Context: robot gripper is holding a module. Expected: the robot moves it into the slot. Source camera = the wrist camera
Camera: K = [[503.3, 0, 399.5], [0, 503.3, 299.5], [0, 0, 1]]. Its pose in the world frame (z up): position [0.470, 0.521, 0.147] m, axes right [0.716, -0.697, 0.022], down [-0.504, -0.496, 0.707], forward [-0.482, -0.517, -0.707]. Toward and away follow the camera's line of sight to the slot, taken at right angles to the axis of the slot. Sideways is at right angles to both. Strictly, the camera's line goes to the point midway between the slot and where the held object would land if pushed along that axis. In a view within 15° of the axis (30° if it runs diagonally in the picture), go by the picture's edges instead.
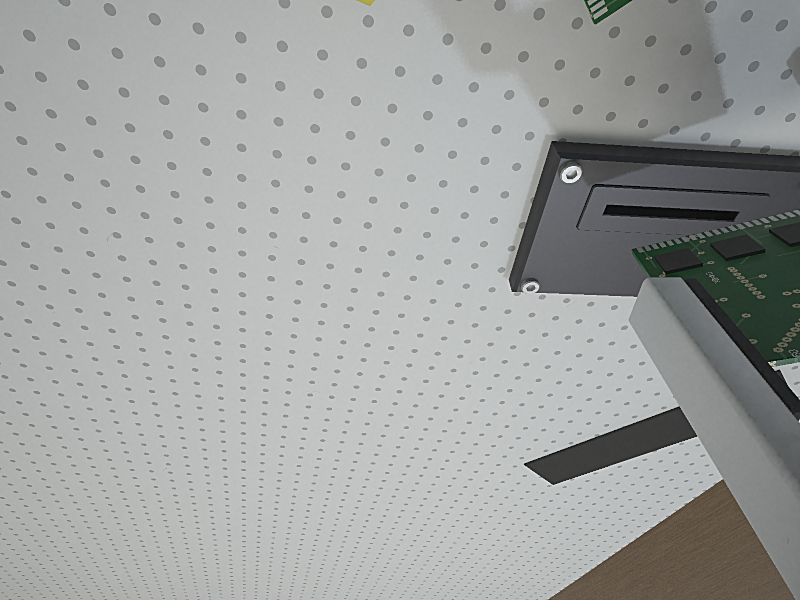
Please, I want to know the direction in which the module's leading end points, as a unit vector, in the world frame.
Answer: [-0.08, -0.33, -0.94]
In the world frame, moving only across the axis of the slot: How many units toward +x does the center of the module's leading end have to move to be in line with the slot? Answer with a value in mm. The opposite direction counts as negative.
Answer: -6.0
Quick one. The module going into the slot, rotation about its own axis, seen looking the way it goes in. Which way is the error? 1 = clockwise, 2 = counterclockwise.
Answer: 2
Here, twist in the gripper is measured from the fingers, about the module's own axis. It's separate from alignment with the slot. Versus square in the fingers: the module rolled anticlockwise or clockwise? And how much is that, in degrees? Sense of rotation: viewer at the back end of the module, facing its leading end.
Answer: anticlockwise, 20°
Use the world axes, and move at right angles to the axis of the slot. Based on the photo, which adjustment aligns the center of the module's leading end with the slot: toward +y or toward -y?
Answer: -y
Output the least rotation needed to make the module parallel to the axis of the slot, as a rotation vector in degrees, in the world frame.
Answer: [19, -5, 0]
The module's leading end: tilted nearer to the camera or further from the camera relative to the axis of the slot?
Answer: further
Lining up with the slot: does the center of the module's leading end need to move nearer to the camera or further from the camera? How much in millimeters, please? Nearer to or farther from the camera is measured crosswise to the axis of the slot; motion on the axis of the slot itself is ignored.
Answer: further, 9.5 mm
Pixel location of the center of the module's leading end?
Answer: (713,231)
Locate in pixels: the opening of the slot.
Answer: (671,213)
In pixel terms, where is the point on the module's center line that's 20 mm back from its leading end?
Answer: (745,259)
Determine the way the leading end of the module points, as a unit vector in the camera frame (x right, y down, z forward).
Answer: [0.15, -0.46, 0.87]
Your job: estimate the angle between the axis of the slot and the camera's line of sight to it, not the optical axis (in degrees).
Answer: 45°
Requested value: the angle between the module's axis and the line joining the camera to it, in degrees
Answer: 30°
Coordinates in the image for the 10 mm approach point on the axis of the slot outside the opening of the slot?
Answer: (684,231)
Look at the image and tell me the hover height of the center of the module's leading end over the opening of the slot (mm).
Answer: 24.7 mm
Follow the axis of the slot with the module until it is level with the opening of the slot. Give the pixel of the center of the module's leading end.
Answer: (677,184)
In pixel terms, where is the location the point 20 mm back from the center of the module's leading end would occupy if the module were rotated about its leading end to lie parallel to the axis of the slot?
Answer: (749,279)
